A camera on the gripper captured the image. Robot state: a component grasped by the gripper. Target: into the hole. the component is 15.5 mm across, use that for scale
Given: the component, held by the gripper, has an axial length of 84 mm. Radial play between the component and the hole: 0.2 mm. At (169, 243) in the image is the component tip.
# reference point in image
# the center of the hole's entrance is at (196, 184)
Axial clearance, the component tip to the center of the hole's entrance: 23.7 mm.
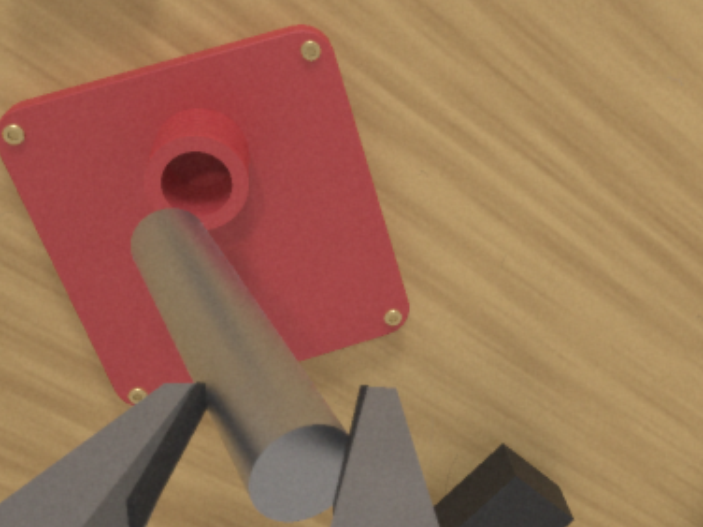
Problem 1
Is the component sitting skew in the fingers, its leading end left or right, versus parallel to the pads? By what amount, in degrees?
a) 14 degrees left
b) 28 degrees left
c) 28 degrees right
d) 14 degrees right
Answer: b
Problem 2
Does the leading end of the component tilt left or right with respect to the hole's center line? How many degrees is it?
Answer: 16 degrees left
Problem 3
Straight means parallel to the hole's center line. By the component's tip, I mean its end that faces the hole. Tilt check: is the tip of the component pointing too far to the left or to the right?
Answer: left
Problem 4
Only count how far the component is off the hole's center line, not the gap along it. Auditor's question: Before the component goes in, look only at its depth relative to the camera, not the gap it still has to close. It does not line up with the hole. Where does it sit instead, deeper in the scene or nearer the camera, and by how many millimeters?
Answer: Deeper in the scene, 4.8 mm
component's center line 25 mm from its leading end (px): (199, 293)
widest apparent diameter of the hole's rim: 72 px
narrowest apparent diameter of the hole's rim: 64 px
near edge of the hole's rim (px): (202, 152)
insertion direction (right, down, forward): [-0.19, -0.40, 0.89]
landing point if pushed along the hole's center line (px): (177, 200)
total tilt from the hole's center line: 17 degrees
